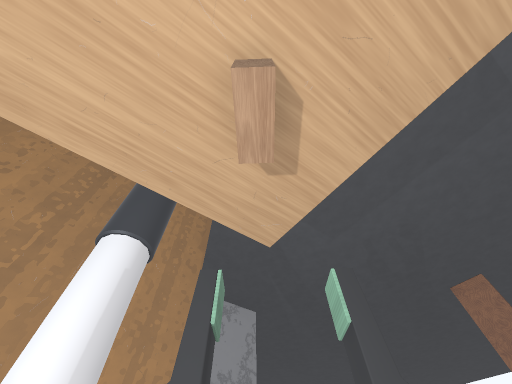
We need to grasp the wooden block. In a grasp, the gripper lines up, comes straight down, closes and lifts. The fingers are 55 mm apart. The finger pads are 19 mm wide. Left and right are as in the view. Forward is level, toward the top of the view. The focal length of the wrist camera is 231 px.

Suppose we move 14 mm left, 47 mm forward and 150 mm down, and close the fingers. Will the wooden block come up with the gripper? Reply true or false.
true
